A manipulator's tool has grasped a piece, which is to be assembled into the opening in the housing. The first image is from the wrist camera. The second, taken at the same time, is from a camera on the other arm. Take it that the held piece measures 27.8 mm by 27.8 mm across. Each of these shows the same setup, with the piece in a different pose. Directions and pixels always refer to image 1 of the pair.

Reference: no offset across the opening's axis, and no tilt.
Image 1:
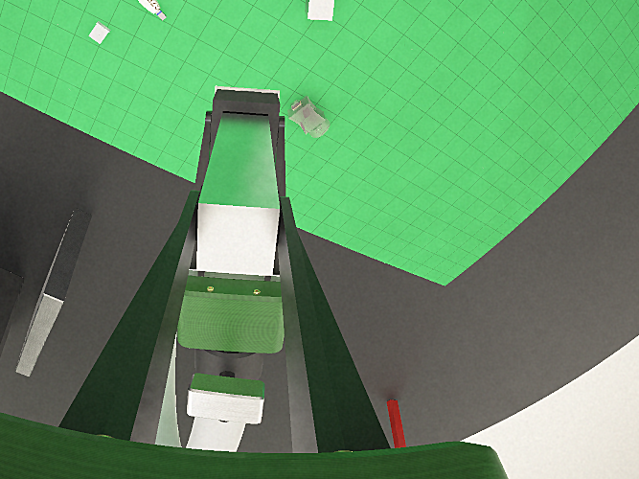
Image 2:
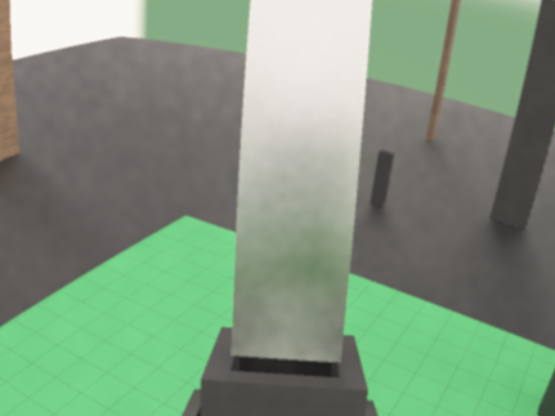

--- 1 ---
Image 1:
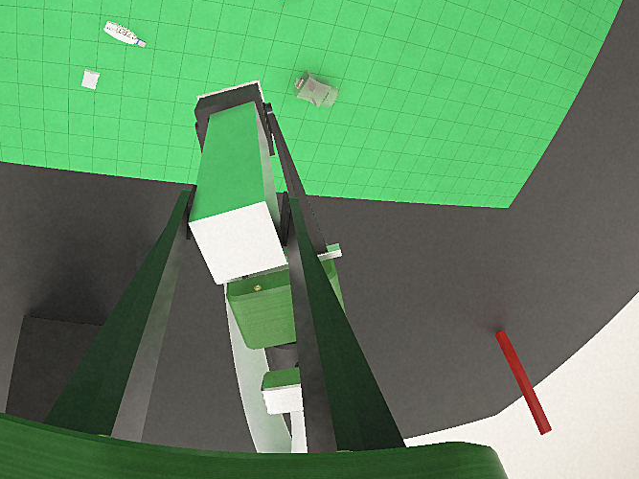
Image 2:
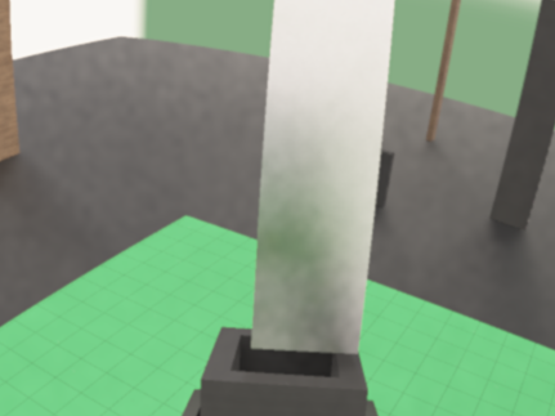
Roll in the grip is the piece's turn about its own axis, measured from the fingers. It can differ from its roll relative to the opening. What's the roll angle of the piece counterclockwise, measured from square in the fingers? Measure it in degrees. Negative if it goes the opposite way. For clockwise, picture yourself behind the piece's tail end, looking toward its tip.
22
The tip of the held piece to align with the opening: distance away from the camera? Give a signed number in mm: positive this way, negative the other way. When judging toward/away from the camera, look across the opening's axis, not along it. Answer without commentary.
5.2
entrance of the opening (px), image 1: [234, 133]
